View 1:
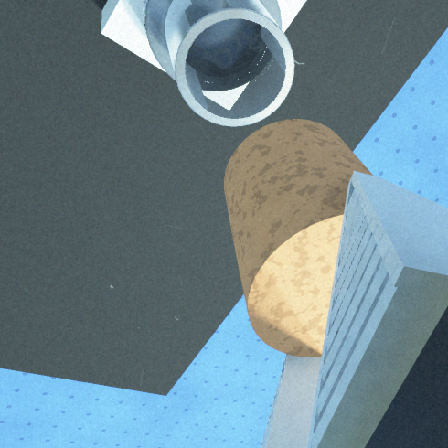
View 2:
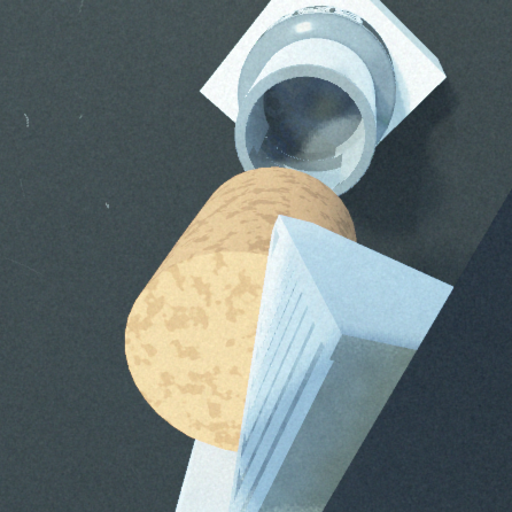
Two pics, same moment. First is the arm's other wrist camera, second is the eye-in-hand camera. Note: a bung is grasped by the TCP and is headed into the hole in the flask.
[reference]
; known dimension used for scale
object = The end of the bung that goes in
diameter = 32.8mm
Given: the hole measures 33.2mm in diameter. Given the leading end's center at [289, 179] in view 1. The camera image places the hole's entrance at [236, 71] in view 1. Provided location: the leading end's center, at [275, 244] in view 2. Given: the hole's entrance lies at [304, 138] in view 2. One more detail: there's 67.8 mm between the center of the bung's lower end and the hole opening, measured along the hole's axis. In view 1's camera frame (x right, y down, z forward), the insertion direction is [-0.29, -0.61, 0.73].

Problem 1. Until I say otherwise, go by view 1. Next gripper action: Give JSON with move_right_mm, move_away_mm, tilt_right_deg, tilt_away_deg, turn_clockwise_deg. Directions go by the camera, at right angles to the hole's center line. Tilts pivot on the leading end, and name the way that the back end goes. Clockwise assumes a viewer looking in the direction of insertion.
{"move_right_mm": -0.1, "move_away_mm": -0.1, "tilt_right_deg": 0, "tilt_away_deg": 0, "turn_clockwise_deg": 0}
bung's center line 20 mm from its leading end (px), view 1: [313, 230]
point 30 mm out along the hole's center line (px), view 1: [255, 110]
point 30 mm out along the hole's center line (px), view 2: [294, 175]
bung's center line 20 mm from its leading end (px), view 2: [261, 296]
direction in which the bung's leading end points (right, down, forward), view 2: [0.17, -0.52, 0.84]
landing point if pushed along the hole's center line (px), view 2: [303, 138]
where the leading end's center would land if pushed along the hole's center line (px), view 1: [237, 71]
